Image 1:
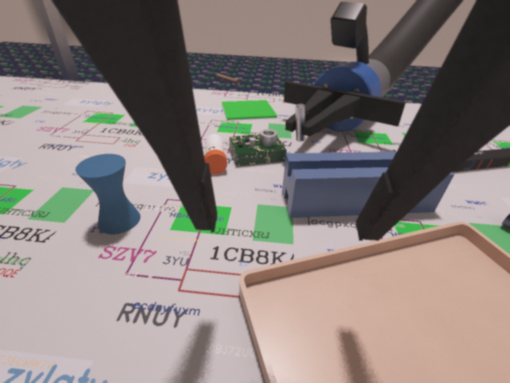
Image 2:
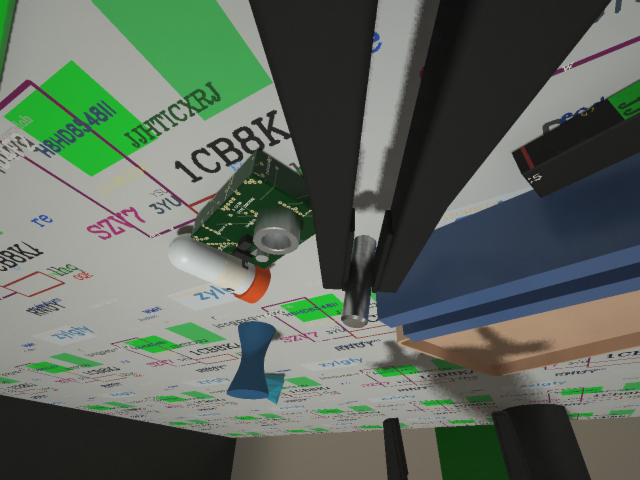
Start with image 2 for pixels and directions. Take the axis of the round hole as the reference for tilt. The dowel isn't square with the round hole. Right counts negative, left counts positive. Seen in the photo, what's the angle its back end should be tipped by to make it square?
-9°
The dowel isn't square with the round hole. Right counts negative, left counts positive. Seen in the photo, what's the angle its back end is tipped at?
9°
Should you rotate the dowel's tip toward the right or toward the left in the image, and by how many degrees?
Toward the left, 9°
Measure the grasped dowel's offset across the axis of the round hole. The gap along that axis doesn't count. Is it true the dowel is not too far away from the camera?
Yes
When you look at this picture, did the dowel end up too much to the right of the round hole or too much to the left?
right
